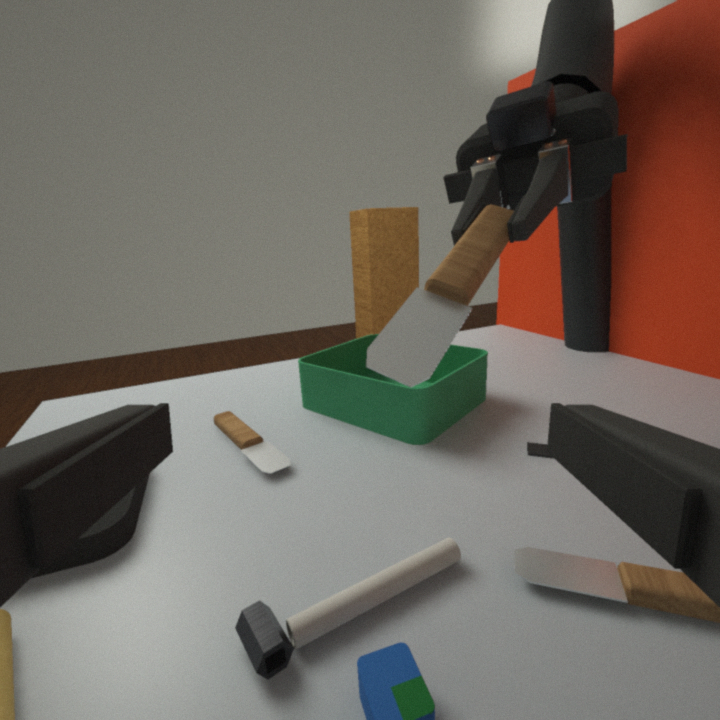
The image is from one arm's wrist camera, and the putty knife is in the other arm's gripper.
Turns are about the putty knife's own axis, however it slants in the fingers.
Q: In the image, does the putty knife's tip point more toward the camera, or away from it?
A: toward
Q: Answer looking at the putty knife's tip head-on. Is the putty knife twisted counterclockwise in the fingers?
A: no
